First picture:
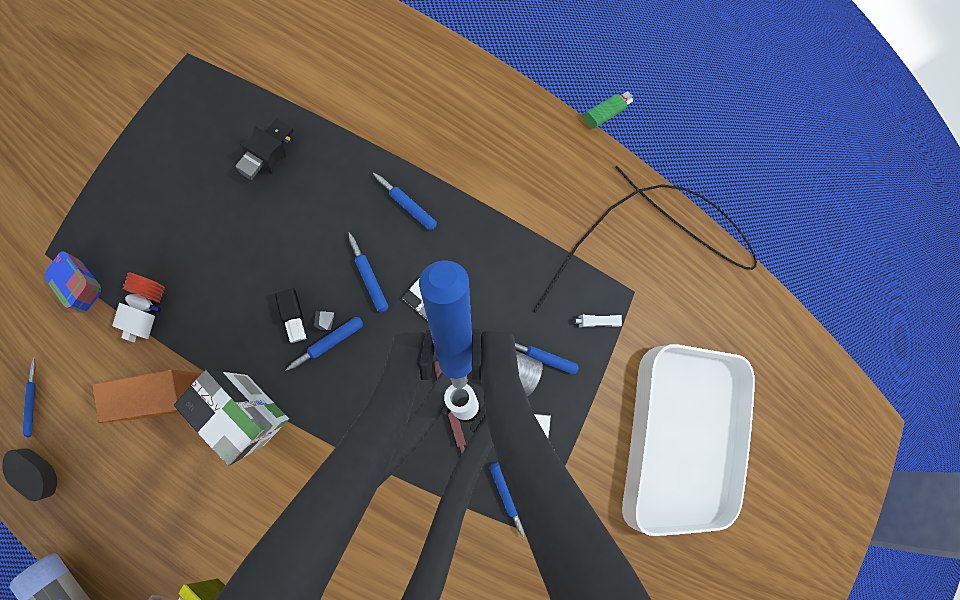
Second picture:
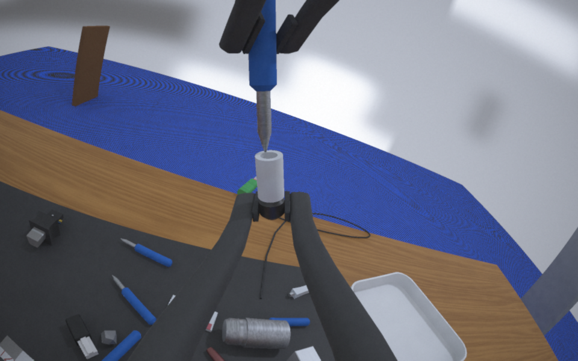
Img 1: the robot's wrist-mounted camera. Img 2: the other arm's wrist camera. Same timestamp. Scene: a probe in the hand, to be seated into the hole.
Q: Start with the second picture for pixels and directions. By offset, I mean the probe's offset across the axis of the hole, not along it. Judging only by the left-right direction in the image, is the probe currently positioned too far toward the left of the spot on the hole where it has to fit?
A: Yes

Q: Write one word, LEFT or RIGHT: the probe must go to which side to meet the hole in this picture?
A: RIGHT

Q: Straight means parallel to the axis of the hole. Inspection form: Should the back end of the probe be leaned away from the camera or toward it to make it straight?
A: The back end should be leaned 6° toward the camera.

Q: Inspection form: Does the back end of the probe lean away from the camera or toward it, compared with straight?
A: The back end leans 6° away from the camera.

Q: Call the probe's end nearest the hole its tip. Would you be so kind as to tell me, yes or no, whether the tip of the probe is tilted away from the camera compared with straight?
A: No

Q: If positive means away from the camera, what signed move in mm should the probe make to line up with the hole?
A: -2.7 mm

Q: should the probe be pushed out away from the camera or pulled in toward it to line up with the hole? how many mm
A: pulled in toward the camera, 2.7 mm

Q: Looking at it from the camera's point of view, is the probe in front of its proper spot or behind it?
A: behind
